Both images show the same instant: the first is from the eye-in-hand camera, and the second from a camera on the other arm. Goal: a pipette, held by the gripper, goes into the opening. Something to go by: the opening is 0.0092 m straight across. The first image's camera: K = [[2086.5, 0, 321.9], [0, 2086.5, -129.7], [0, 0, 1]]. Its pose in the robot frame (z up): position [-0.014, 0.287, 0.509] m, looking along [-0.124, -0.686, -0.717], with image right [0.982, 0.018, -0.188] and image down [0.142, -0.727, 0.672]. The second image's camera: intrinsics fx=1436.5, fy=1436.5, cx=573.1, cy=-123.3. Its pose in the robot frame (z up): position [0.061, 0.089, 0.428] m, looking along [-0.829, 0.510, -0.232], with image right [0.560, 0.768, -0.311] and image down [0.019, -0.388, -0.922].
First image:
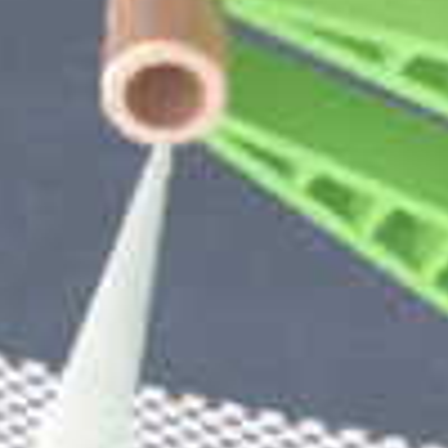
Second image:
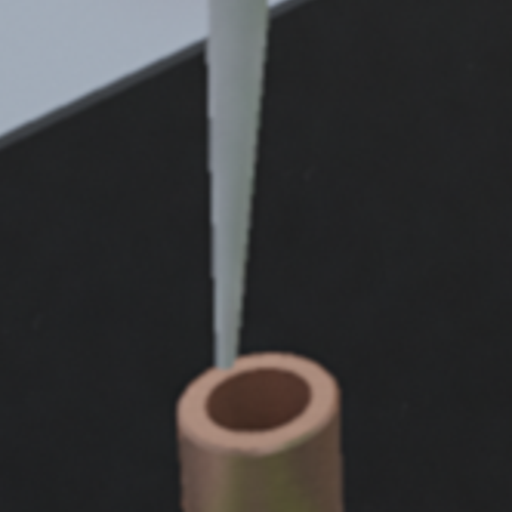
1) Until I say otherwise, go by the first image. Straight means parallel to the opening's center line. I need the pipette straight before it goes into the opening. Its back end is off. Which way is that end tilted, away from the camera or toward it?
Toward the camera.

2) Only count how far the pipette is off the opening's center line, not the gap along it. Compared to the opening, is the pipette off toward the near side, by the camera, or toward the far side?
Toward the far side, 2.8 mm.

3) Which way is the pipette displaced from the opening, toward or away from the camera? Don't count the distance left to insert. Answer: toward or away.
away

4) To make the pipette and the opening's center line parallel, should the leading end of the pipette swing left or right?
left
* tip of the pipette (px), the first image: x=165, y=142
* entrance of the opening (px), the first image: x=164, y=96
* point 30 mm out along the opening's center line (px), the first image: x=159, y=278
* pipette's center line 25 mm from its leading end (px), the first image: x=131, y=268
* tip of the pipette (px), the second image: x=226, y=366
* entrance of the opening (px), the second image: x=258, y=399
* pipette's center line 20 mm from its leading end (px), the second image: x=233, y=135
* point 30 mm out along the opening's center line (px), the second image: x=243, y=78
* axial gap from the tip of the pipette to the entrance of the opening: 4.5 mm
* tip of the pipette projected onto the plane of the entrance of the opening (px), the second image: x=228, y=411
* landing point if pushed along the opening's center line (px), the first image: x=165, y=117
